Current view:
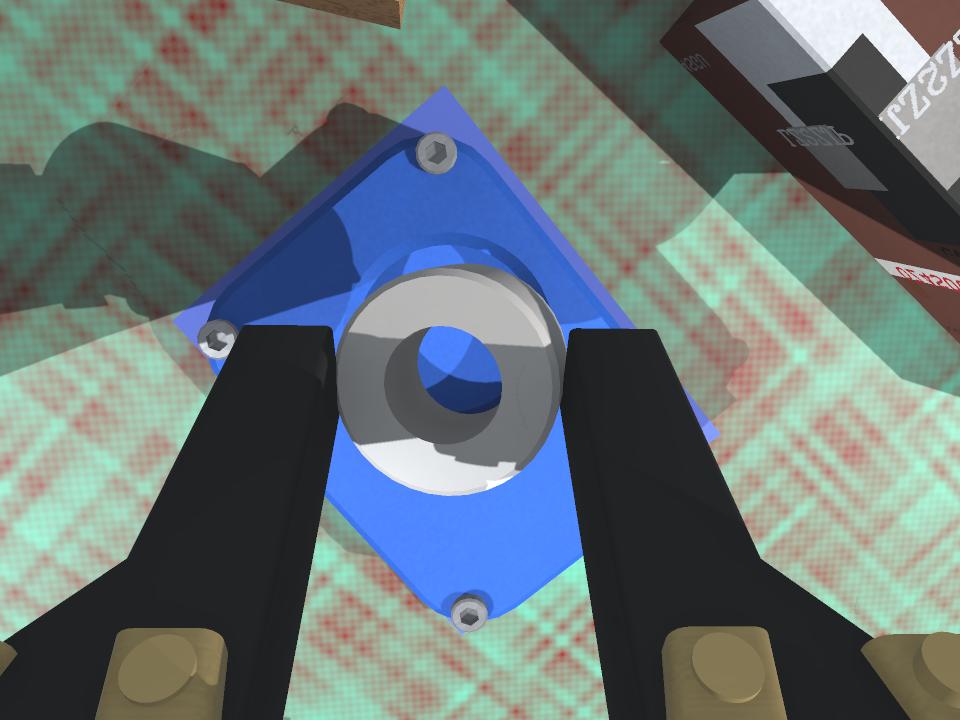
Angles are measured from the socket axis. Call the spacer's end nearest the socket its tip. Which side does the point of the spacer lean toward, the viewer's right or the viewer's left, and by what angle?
The viewer's right, 12°
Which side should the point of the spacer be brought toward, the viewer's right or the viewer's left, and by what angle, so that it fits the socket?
The viewer's left, 12°
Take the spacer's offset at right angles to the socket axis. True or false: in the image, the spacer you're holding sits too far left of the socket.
False
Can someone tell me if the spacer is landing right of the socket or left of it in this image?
It's landing right of it.
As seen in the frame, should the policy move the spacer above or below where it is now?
Below
